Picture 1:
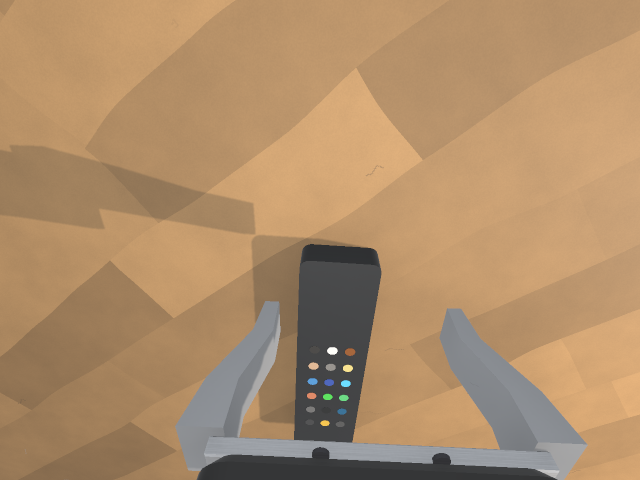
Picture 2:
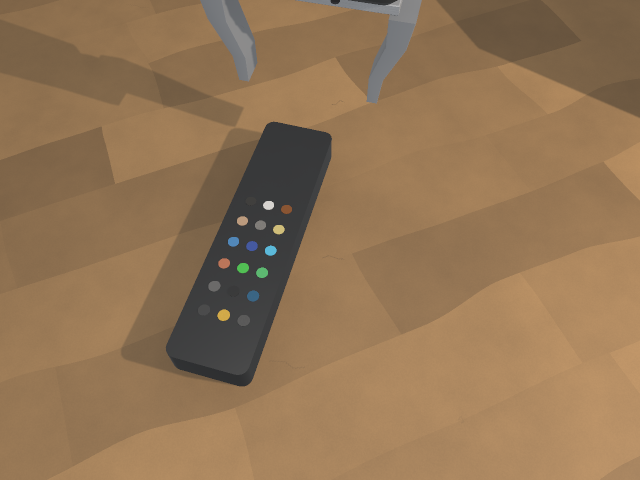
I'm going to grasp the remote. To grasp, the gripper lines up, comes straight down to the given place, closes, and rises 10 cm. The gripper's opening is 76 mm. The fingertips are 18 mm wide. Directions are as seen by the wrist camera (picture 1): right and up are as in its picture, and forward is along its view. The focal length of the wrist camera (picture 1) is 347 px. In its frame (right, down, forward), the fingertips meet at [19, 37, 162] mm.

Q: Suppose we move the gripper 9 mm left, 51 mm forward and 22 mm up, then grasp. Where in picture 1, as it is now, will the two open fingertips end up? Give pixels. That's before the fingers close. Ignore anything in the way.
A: [275, 263] and [399, 268]

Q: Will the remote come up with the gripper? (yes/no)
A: yes

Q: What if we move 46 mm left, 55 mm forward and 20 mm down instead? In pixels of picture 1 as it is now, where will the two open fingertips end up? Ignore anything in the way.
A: [217, 329] and [338, 334]

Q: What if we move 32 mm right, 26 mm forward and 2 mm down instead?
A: [345, 310] and [486, 315]

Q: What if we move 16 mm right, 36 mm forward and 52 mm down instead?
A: [315, 394] and [449, 399]
